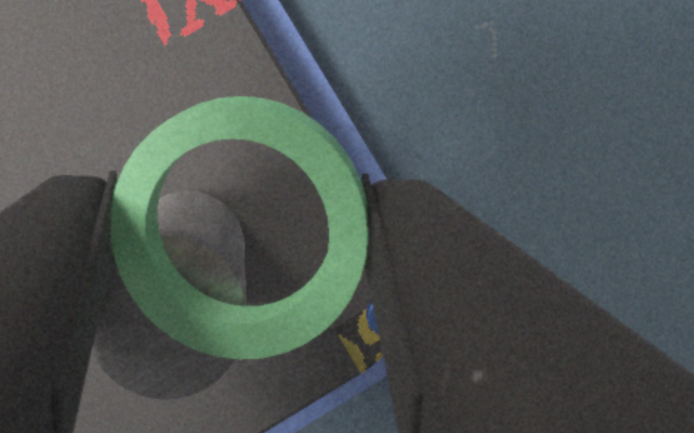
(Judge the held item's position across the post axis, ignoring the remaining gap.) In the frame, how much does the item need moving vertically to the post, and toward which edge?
10.0 mm, toward the bottom edge
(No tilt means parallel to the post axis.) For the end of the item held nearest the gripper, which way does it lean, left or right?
left
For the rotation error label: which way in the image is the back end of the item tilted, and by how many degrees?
Left, 10°
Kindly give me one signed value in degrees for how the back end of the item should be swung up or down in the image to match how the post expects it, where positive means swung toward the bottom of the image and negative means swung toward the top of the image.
-6°
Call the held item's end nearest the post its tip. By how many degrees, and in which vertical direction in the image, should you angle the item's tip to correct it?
6° down
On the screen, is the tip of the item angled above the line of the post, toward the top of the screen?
Yes
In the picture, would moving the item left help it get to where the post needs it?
Yes
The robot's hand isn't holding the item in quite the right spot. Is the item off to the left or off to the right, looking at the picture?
It's off to the right.
